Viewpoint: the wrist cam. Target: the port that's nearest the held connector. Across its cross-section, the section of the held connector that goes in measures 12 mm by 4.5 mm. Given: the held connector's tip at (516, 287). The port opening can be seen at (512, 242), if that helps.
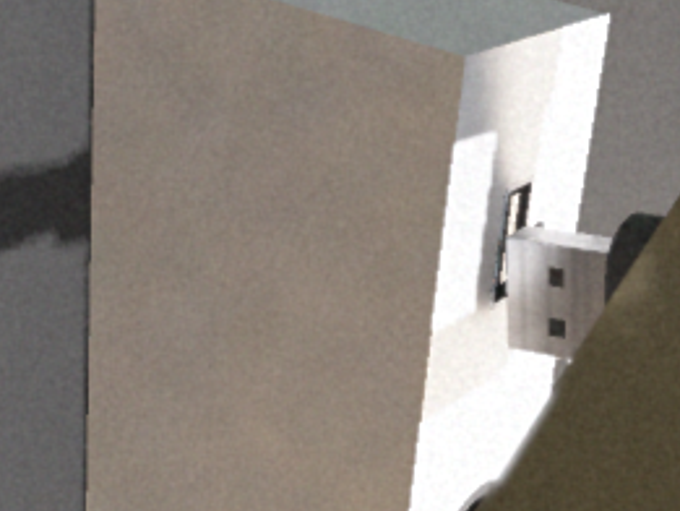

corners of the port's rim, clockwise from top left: (508, 192), (532, 180), (516, 290), (492, 305)
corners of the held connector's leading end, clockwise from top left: (504, 236), (526, 224), (527, 334), (506, 349)
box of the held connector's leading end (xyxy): [504, 224, 527, 349]
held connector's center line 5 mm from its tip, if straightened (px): (559, 302)
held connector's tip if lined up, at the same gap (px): (529, 248)
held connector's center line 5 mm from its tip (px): (560, 294)

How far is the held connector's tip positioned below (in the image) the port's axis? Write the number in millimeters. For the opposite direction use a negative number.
4.1

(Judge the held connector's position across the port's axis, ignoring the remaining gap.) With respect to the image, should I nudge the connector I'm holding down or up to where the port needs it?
up

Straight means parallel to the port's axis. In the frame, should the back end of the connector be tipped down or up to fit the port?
down

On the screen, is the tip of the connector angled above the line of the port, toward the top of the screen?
No

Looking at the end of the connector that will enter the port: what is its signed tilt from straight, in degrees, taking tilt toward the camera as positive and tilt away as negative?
-4°

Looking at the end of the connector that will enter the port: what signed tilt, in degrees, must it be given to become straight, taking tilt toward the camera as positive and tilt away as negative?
4°
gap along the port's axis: 2.0 mm
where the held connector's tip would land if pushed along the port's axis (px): (499, 281)
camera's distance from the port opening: 13.7 cm
